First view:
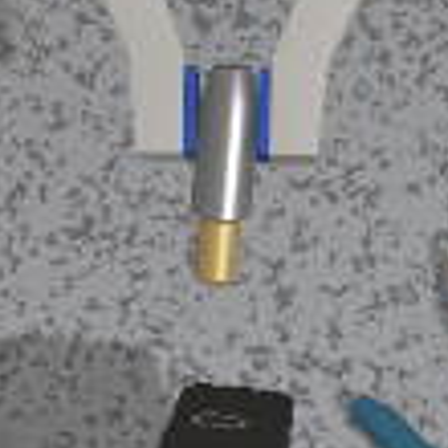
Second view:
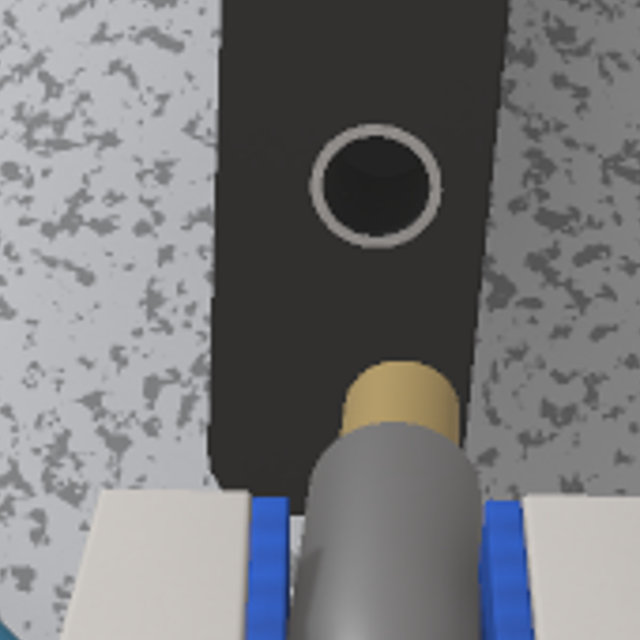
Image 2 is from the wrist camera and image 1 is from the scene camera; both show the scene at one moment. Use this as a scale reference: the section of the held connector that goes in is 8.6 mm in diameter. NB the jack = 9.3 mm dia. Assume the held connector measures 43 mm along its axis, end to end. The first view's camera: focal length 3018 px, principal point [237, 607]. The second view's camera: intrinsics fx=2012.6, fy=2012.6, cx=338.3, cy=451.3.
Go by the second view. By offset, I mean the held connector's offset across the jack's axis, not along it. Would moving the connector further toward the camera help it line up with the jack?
Yes
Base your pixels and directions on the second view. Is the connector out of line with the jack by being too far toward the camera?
No
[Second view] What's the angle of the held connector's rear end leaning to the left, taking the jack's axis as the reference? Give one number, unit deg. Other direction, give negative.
-0.1
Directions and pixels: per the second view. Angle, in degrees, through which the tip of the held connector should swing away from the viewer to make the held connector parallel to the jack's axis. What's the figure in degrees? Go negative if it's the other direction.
-0.2
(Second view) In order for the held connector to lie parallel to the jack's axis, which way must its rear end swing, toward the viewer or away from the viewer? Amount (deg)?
0.2° away
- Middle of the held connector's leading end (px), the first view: [214, 283]
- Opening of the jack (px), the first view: [218, 421]
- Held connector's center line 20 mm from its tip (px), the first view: [222, 184]
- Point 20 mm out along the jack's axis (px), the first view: [227, 323]
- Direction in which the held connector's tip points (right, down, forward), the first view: [-0.09, 0.95, 0.29]
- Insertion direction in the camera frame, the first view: [-0.09, 0.95, 0.29]
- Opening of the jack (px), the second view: [376, 186]
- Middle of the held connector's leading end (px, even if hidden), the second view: [402, 403]
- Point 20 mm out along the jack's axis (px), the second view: [362, 284]
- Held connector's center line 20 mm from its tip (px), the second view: [391, 543]
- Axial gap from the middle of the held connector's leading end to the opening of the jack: 26.3 mm
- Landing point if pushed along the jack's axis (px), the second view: [414, 261]
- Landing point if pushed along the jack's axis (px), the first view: [202, 411]
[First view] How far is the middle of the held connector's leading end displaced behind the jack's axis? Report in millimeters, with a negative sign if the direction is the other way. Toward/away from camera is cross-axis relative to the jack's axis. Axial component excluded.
6.8
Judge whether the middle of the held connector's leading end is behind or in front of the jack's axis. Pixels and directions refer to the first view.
Behind
